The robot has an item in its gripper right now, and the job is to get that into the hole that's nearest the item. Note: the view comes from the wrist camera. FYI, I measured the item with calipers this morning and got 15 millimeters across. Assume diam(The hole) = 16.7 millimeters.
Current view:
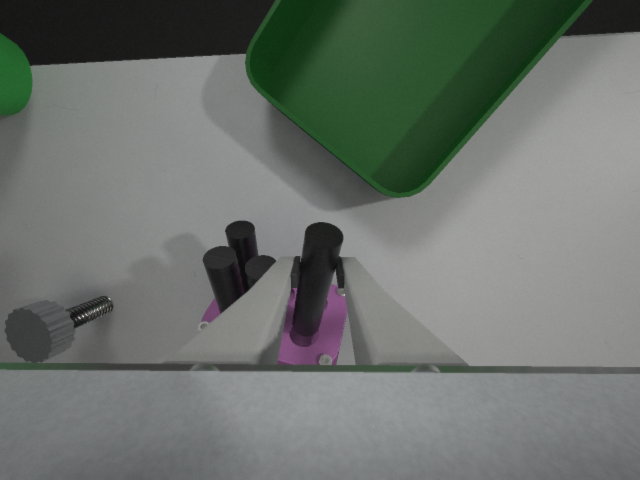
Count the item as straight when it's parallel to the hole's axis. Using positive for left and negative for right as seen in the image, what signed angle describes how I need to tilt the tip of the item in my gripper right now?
-5°
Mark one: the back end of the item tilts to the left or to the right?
right
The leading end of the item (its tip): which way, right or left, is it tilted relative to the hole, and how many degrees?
Left, 5°
